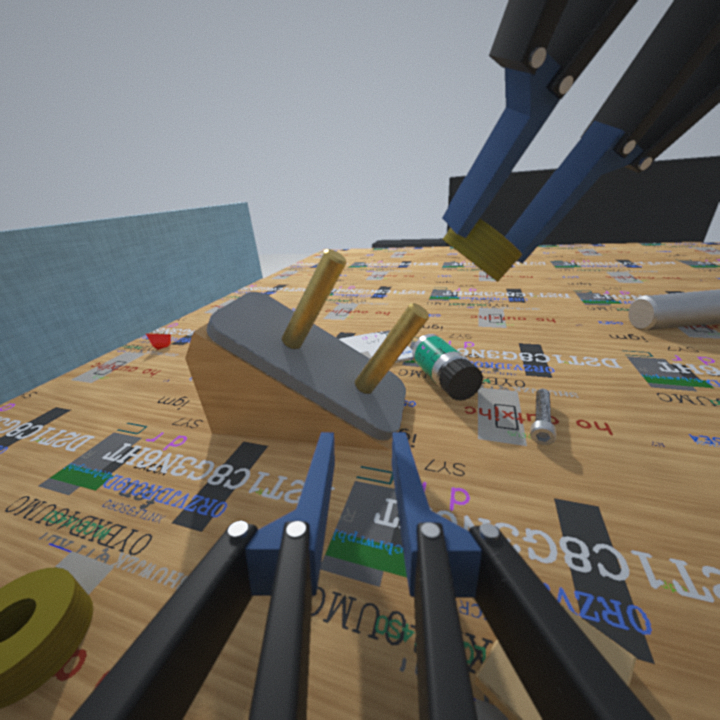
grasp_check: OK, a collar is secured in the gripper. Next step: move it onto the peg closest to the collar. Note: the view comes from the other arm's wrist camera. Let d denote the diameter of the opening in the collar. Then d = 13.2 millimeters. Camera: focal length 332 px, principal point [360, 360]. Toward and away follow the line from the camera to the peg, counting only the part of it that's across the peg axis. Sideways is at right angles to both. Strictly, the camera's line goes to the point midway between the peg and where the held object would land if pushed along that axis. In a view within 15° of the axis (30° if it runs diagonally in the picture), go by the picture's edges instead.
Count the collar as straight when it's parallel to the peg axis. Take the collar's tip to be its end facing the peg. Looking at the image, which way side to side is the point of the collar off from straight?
Left
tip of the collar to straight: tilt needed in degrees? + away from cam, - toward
+8°
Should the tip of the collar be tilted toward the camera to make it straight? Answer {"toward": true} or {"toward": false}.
{"toward": false}
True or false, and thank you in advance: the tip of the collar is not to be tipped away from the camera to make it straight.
False
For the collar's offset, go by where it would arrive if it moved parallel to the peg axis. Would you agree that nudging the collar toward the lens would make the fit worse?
No
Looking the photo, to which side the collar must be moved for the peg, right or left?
Left
